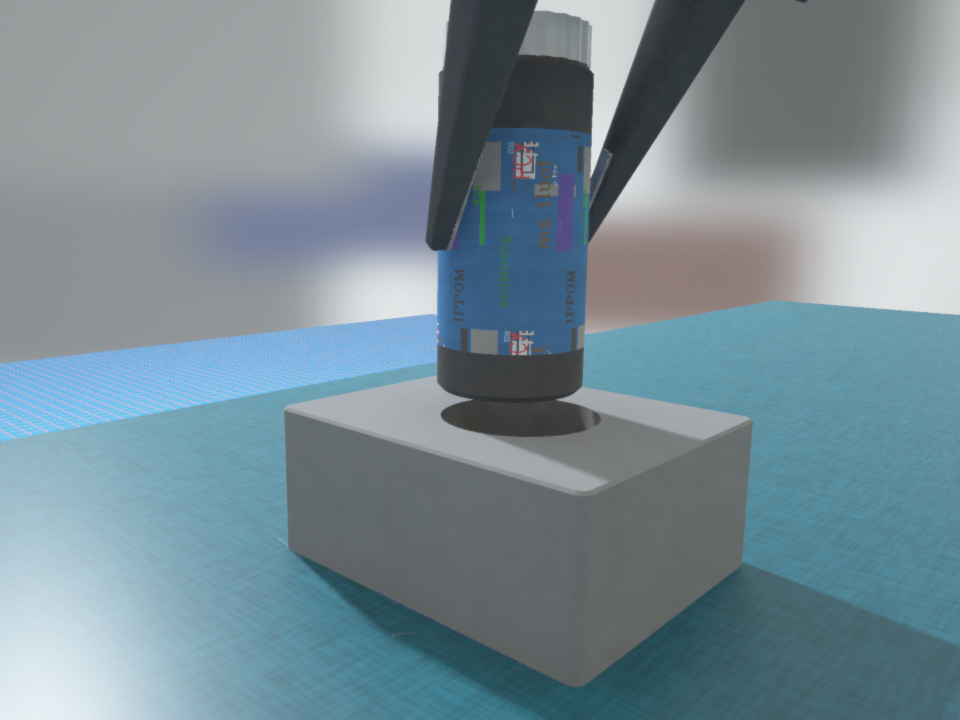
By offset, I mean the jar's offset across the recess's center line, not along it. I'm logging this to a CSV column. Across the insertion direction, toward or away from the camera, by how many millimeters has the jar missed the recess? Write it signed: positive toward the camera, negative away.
-4.8
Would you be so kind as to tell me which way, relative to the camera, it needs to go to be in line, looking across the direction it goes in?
Toward the camera
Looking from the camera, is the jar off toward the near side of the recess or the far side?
Far side
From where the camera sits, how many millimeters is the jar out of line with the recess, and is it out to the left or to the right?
3.8 mm, to the left
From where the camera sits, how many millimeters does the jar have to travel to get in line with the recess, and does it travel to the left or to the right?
3.8 mm, to the right
